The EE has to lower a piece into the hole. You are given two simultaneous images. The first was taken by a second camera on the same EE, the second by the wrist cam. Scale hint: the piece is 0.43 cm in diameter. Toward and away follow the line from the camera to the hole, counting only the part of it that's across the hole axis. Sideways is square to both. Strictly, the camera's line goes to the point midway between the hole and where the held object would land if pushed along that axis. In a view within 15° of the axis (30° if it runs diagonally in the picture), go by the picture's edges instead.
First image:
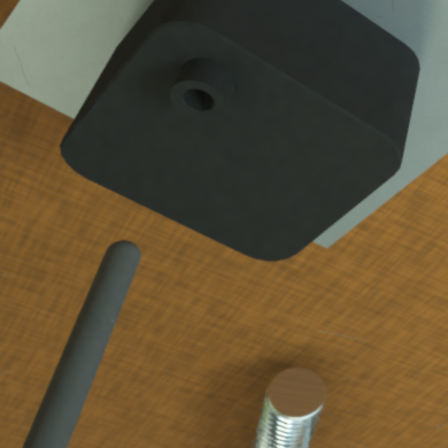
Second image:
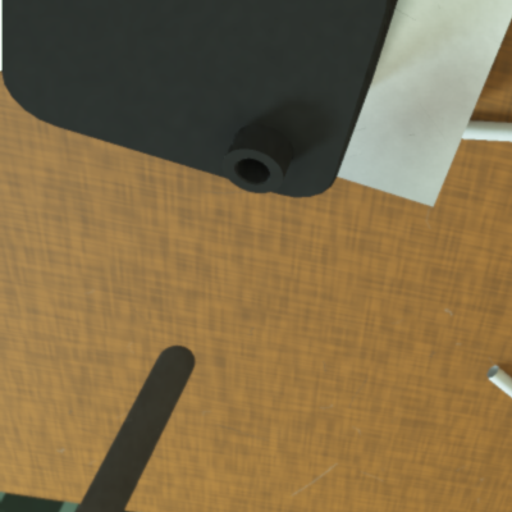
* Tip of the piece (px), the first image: (127, 243)
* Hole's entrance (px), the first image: (198, 100)
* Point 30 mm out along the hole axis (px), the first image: (131, 248)
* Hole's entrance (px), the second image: (252, 171)
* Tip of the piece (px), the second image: (182, 349)
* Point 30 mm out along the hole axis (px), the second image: (178, 333)
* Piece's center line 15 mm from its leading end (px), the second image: (130, 452)
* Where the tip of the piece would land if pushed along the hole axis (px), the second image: (257, 183)
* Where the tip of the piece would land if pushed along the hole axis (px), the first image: (198, 90)

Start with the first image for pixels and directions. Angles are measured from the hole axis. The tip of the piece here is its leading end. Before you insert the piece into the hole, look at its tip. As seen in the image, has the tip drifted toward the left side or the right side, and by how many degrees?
The left side, 2 degrees

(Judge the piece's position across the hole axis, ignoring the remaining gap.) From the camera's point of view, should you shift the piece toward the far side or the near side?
The far side

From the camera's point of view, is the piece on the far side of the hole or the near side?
The near side

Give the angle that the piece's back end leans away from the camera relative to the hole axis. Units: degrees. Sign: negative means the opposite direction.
1
